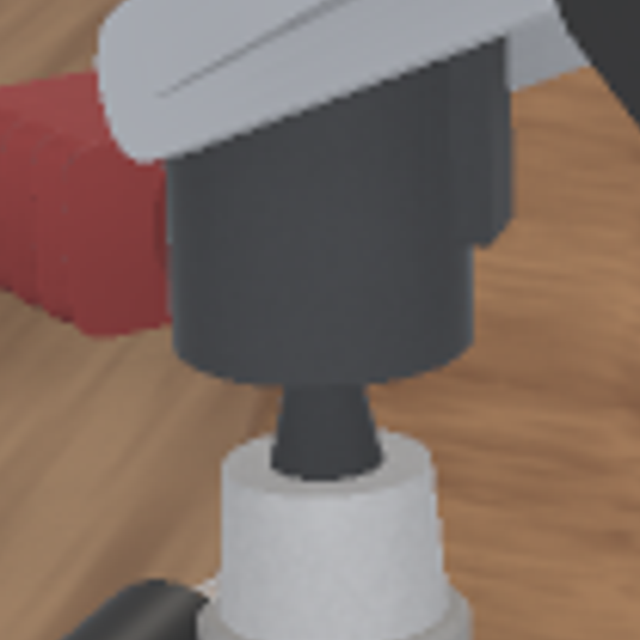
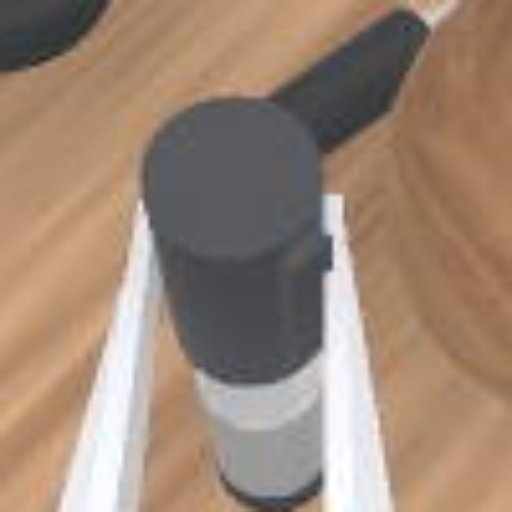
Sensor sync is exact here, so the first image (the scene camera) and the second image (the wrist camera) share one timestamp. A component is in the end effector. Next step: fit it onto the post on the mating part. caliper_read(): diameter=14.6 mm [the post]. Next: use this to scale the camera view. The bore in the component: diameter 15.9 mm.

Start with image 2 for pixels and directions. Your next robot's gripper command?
It's lined up and straight, so guide it straight on.
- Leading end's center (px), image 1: (323, 343)
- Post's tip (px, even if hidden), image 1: (322, 362)
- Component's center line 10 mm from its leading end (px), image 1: (318, 189)
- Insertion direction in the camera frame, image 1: [0.05, 0.96, 0.27]
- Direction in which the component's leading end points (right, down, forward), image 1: [0.04, 0.96, 0.27]
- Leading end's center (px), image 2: (250, 316)
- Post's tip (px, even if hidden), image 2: (251, 319)
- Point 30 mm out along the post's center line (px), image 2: (233, 210)
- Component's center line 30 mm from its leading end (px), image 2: (236, 206)
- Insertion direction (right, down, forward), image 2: [0.00, 0.42, 0.91]
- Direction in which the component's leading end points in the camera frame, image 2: [-0.01, 0.42, 0.91]
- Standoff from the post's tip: 1.4 mm
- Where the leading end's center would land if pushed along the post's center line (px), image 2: (251, 320)
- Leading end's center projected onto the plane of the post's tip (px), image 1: (323, 363)
